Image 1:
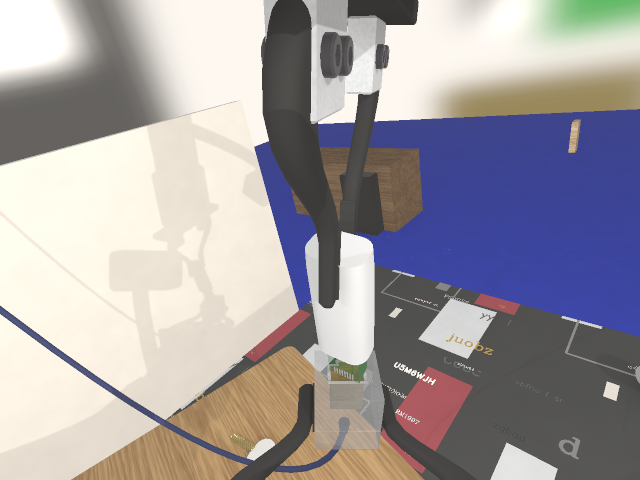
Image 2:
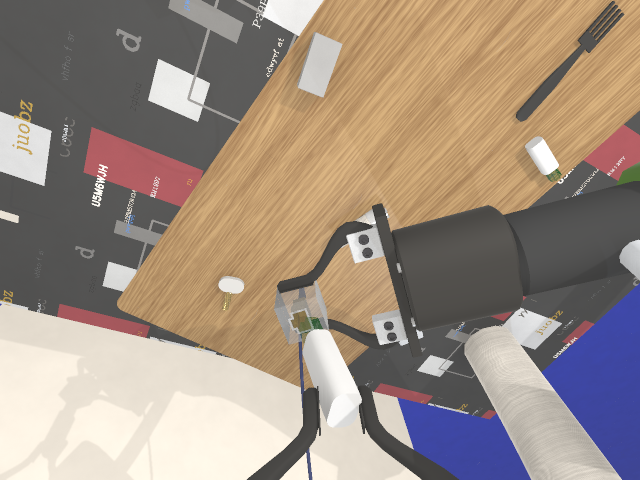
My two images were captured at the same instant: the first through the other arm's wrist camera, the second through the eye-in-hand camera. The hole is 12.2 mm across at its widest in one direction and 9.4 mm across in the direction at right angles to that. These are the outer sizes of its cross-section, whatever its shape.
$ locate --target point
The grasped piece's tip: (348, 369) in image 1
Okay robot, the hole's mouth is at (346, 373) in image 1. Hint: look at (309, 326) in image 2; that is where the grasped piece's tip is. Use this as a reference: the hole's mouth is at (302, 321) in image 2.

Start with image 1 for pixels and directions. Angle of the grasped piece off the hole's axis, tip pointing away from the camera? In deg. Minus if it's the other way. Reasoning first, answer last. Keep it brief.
Tip at (348, 369)
30 mm back along its center line: (343, 314)
If it were straight, that would be at (352, 300)
The difference has a component of 12.8 px nearer to the camera
At about 1.98 px/mm, that's 12.8 / 1.98 = 6.5 mm
Its tail end leans asin(6.5 / 30) = 13° that way, so its tip points further from the camera
Final answer: 13
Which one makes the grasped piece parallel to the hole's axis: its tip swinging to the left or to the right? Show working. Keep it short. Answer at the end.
Tip at (348, 369)
30 mm back along its center line: (343, 314)
If it were straight, that would be at (352, 300)
The difference has a component of 7.1 px to the left
At about 3.23 px/mm, that's 7.1 / 3.23 = 2.2 mm
Its tail end leans asin(2.2 / 30) = 4° that way, so its tip points to the right
Final answer: left
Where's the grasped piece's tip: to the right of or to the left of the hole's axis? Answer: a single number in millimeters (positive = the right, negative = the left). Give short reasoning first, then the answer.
Tip at (348, 369), hole at (346, 373)
Gap along the axis ≈ 6.4 mm
Pushed straight in, it lands at (347, 382)
Its miss has a component of 1.0 px to the right
Scale that way ≈ 2.72 px/mm
Offset = 1.0 / 2.72 = 0.4 mm
Final answer: 0.4
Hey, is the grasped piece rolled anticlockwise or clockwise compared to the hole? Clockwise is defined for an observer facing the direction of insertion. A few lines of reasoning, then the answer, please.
Across its tip, its midline runs from (333, 362) to (363, 376)
Matched to the hole, that would run from (331, 370) to (364, 368)
So it's rolled about 31° clockwise
Final answer: clockwise
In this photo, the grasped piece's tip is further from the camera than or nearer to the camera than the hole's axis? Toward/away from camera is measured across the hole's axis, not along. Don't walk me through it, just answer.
nearer
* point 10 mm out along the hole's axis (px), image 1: (348, 353)
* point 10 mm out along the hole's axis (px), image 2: (302, 332)
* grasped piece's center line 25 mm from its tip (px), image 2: (322, 357)
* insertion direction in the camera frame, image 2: [-0.04, -0.35, 0.94]
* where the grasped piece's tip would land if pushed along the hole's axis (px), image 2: (309, 319)
